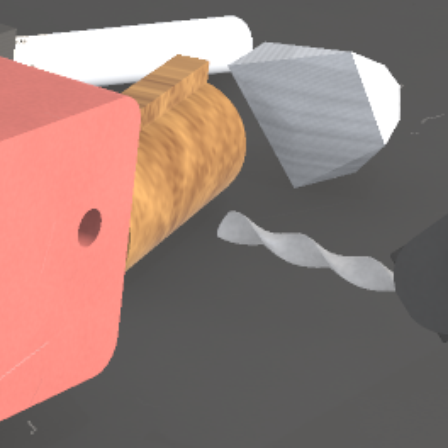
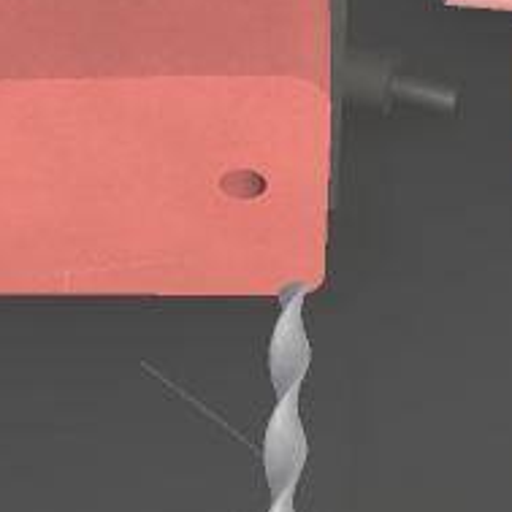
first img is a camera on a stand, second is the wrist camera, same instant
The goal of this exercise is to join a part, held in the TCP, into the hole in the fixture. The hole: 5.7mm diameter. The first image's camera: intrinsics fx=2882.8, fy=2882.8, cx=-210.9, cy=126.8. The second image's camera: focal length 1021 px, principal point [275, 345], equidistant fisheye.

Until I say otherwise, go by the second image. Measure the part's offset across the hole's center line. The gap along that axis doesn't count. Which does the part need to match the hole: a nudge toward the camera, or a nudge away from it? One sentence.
It needs a nudge away from the camera.

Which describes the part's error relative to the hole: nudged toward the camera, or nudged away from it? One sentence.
It's nudged toward the camera.

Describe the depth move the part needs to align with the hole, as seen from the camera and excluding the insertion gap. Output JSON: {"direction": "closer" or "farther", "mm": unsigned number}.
{"direction": "farther", "mm": 5}

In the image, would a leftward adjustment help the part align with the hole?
Yes

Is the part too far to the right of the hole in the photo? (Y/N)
Y

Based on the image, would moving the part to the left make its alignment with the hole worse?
No
